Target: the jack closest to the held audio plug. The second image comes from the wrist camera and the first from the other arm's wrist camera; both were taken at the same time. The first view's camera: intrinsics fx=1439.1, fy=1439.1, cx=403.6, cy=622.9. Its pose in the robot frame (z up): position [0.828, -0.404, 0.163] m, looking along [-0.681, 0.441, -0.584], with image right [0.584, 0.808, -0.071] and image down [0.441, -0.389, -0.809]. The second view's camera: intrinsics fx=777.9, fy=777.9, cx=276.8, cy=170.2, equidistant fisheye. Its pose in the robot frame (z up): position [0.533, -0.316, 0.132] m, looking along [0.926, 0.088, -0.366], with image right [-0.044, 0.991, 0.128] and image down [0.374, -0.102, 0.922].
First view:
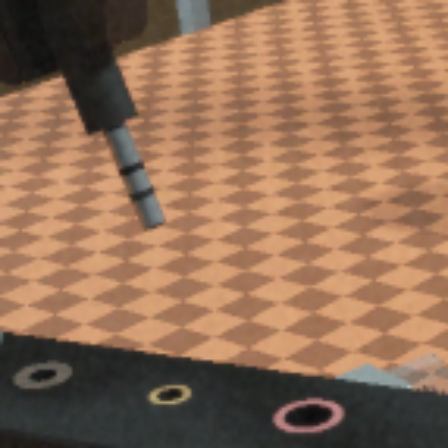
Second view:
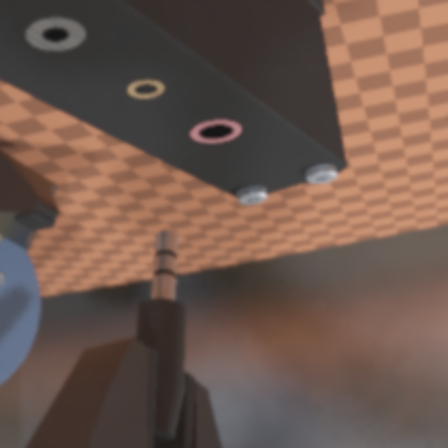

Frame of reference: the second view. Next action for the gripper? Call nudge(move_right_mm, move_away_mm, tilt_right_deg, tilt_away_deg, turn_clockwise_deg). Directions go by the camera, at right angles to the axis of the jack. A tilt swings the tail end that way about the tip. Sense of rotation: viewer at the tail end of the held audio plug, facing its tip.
nudge(-1.7, -1.4, 7, 18, 0)
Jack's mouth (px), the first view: (170, 395)
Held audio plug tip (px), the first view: (155, 227)
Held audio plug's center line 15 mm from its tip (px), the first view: (110, 118)
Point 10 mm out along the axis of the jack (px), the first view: (158, 331)
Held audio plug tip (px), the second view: (167, 233)
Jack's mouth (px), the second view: (145, 89)
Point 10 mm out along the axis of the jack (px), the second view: (149, 142)
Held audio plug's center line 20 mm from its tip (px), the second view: (160, 346)
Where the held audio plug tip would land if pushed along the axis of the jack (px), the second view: (156, 92)
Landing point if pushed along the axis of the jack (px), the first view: (185, 395)
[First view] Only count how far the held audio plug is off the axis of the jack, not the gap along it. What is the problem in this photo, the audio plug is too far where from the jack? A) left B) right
B
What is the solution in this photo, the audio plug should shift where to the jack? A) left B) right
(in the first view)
A
